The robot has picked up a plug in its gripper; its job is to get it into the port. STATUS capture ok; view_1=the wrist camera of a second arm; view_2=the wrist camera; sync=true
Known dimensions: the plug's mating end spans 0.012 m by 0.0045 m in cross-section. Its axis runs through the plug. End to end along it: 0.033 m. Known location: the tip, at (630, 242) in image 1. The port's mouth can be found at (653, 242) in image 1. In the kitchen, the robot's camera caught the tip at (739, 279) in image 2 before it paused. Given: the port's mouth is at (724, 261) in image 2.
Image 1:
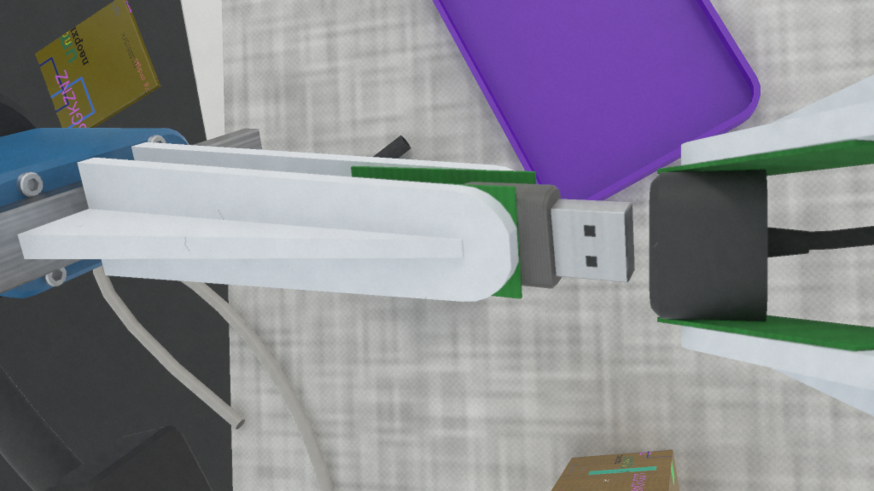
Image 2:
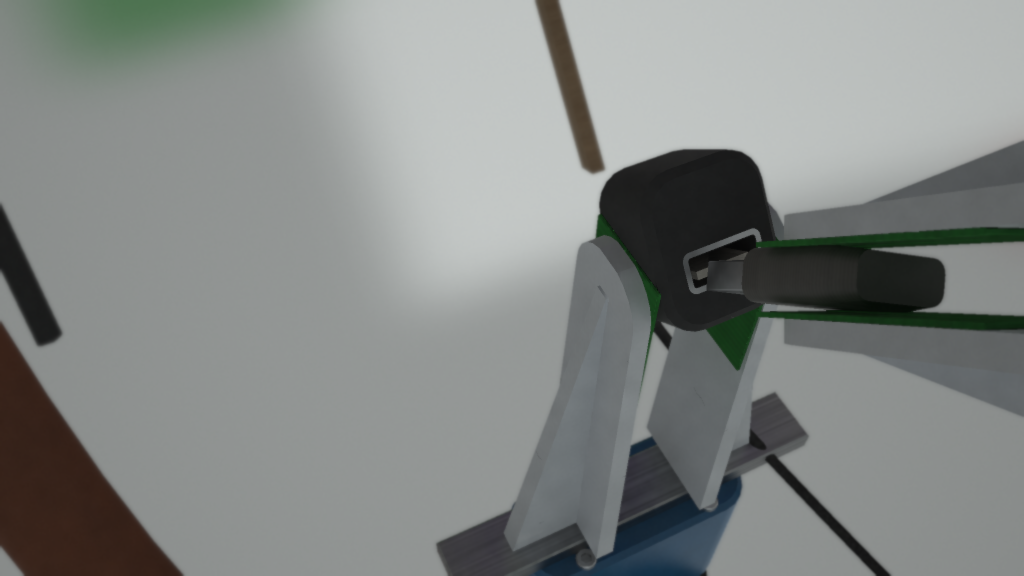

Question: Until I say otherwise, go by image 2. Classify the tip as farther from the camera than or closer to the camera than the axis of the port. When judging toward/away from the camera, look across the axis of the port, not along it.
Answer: farther
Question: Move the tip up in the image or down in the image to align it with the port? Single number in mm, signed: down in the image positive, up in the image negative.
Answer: -2.3
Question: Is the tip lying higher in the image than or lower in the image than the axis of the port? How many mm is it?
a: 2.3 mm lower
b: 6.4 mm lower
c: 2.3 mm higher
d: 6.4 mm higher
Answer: a
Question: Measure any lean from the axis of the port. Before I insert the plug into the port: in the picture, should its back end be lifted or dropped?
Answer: Dropped
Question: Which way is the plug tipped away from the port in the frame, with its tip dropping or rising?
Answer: dropping
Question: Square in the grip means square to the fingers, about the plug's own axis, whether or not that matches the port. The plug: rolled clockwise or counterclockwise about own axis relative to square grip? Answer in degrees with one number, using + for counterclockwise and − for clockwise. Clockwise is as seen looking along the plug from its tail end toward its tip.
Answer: -6
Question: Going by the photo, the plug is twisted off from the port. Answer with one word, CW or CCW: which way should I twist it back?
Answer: CCW
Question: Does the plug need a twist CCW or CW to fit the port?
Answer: It needs a 25° twist CCW.
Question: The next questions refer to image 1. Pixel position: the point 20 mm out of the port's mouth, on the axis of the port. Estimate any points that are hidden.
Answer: (528, 242)
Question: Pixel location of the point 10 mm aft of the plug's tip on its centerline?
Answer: (568, 238)
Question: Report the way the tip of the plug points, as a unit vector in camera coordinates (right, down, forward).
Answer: [0.89, 0.07, -0.45]
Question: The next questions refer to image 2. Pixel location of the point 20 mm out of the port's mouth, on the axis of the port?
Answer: (805, 277)
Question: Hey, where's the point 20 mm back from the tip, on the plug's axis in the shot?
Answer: (828, 279)
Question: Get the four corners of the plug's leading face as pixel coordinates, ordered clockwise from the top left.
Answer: (707, 260), (773, 268), (771, 297), (705, 290)
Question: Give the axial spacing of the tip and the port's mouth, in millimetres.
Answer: 3.3
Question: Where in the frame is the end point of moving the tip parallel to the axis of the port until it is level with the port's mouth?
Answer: (728, 276)
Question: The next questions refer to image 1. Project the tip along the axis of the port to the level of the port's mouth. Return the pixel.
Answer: (652, 242)
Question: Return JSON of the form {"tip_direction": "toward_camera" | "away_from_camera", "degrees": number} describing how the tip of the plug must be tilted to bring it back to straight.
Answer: {"tip_direction": "away_from_camera", "degrees": 7}
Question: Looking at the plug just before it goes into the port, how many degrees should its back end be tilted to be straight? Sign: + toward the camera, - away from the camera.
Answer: +7°
